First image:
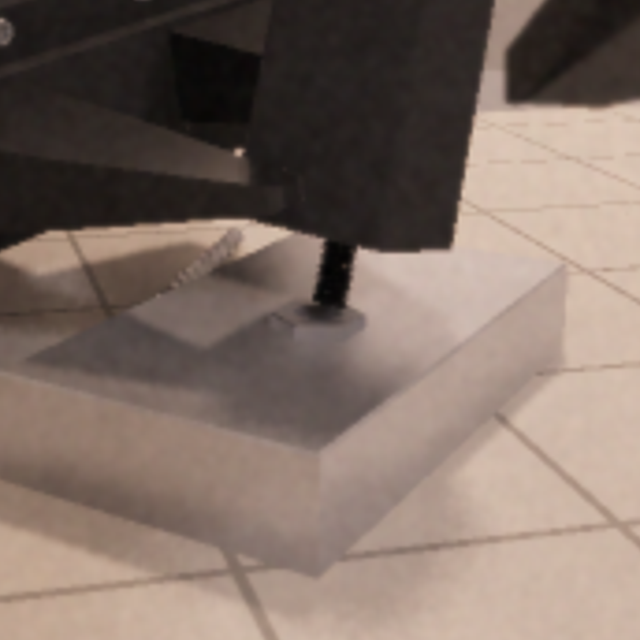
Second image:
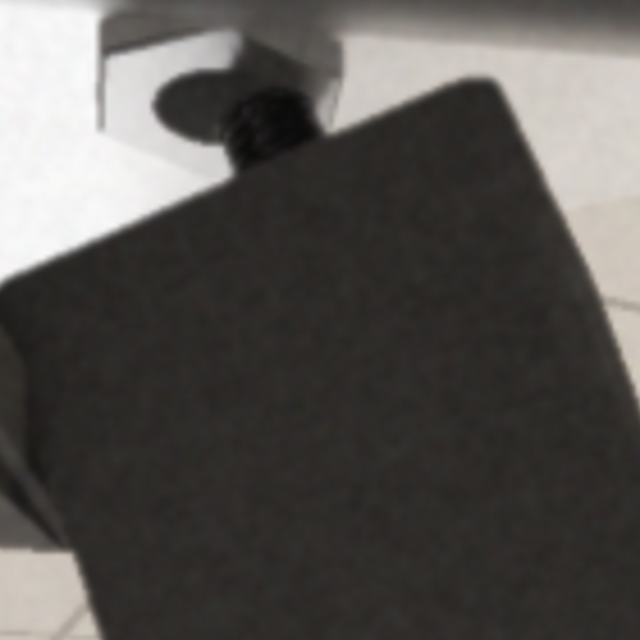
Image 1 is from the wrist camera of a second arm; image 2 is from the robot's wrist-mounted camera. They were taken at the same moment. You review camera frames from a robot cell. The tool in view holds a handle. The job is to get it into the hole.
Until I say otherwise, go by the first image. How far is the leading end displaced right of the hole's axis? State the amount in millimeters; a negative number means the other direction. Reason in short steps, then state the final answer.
Leading end at (329, 303), hole at (317, 312)
Gap along the axis ≈ 0.8 mm
Pushed straight in, it lands at (329, 308)
Its miss has a component of 11.2 px right
Scale that way ≈ 6.33 px/mm
Offset = 11.2 / 6.33 = 1.8 mm
Answer: 1.8

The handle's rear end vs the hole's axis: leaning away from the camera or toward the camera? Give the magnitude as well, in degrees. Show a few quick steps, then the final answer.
If it were straight, the handle would be seen about 72° from end-on
It's seen about 81° from end-on
Its rear end leans 81 - 72 = 9° away from the camera, so its leading end points toward the camera
Answer: away, 9 deg

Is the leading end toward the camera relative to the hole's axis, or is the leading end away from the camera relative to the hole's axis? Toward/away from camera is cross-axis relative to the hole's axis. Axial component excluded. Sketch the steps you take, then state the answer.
The first image: leading end at (329, 303), hole at (317, 312)
The second image: leading end at (266, 118), hole at (219, 109)
Let g be the gap along the axis, d the offset away from the first image's camera, and s the offset to the right in the first image
s ≈ 1.8 mm
In the first image it looks 1.3 mm out along the axis: 0.95 g + 0.32 d = 1.3
In the second image it looks 0.4 mm out along the axis: 0.82 g - 0.44 d + 0.36 s = 0.4
Solving: g = 0.7 mm, d = 1.9 mm
Answer: away

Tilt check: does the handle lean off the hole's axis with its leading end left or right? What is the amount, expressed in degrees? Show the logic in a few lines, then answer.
Leading end at (329, 303)
30 mm back along its center line: (364, 118)
If it were straight, that would be at (332, 118)
The difference has a component of 32.1 px right
At about 6.44 px/mm, that's 32.1 / 6.44 = 5.0 mm
Its rear end leans asin(5.0 / 30) = 10° that way, so its leading end points left
Answer: left, 10 deg
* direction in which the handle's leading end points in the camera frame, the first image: [-0.18, 0.98, 0.06]
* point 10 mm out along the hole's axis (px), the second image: (229, 264)
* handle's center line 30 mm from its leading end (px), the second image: (430, 589)
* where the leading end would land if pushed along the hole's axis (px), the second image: (265, 106)
